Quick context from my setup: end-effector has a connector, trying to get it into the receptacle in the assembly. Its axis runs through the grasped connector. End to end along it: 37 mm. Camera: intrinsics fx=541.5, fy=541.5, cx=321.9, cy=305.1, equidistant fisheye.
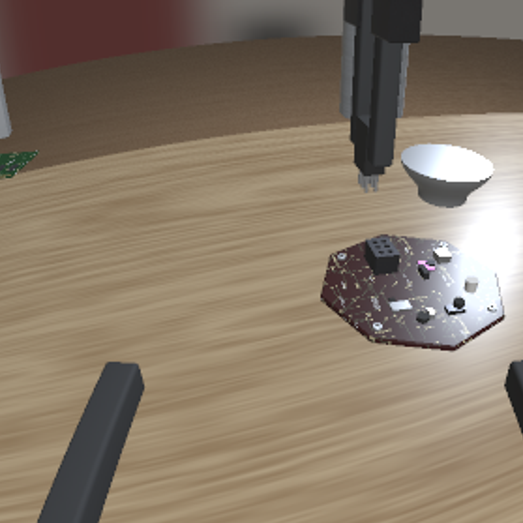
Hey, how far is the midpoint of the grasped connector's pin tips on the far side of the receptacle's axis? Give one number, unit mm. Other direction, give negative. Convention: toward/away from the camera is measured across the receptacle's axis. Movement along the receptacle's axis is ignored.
+11
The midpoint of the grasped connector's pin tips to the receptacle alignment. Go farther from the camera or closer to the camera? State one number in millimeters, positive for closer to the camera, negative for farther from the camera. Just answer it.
+11
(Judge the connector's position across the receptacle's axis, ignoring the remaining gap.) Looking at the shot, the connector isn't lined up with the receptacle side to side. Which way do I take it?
Right
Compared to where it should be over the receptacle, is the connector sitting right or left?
left
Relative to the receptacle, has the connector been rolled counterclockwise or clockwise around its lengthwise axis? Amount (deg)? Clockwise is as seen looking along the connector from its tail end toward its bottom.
Hard to tell from this view: somewhere between 14° clockwise and 22° counterclockwise. I'd look again from closer, or from another side.
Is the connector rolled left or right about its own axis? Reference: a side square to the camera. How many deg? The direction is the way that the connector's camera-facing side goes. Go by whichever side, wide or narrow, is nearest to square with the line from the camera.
Can't tell exactly from this view: somewhere between 6° left and 31° right. A closer look or another angle would help.
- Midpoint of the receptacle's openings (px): (382, 246)
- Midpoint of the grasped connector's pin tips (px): (367, 187)
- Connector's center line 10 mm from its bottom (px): (368, 170)
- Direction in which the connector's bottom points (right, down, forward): [-0.03, 0.77, 0.63]
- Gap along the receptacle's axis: 29 mm
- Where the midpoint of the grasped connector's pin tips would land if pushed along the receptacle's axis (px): (363, 234)
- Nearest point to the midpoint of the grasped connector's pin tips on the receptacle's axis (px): (387, 198)
